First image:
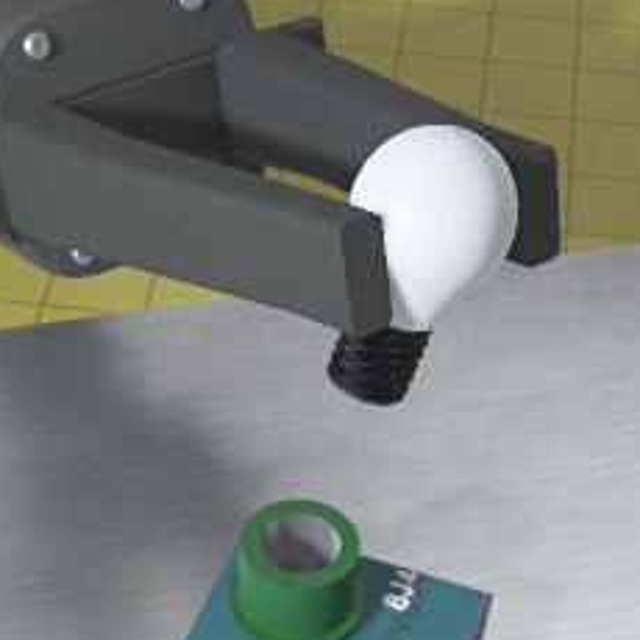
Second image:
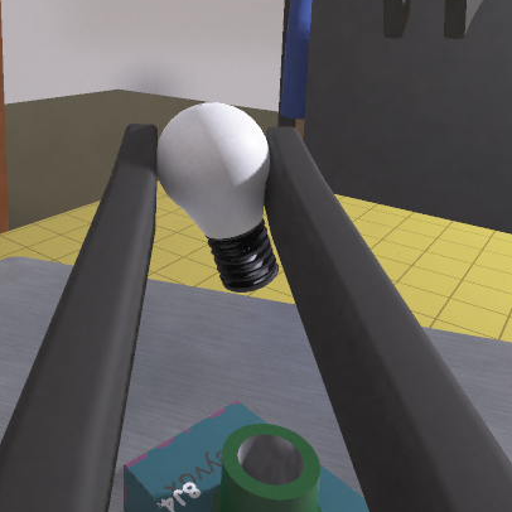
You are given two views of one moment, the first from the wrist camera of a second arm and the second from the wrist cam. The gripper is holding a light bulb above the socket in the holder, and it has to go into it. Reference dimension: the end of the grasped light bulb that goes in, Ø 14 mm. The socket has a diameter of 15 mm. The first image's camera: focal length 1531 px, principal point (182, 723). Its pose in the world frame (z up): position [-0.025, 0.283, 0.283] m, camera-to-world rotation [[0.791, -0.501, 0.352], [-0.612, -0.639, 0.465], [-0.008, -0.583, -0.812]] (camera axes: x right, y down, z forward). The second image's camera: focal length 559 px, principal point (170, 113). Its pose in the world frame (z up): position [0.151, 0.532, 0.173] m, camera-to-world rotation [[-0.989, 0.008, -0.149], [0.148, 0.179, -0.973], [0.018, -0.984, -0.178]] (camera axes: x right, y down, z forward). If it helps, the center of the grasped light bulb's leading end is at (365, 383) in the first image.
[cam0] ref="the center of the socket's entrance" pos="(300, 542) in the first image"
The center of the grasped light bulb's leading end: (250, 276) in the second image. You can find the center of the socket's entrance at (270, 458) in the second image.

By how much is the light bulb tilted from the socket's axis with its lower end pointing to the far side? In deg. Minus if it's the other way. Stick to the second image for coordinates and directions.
6
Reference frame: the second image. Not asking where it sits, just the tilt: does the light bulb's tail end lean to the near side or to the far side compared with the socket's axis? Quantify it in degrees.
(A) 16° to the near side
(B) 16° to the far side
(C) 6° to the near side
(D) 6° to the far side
C
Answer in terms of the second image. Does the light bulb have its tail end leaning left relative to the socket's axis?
Yes
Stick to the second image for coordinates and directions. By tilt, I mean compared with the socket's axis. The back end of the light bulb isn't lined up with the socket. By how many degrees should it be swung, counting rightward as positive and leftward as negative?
+19°
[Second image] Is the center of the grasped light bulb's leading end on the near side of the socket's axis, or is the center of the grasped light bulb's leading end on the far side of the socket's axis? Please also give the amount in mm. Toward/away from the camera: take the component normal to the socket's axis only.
Far side, 5.9 mm
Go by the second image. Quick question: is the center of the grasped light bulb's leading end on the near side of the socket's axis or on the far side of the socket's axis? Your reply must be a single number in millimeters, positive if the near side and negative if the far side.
-5.9
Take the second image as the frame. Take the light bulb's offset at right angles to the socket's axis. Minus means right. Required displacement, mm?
-6.7 mm
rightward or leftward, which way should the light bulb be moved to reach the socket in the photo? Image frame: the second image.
rightward
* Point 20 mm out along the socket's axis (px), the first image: (306, 465)
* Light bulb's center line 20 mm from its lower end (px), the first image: (409, 272)
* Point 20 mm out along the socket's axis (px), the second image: (274, 380)
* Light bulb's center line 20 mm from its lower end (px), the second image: (225, 198)
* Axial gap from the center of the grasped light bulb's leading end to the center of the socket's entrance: 41.8 mm
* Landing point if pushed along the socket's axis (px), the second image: (243, 435)
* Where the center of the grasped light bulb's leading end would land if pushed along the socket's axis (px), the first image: (345, 556)
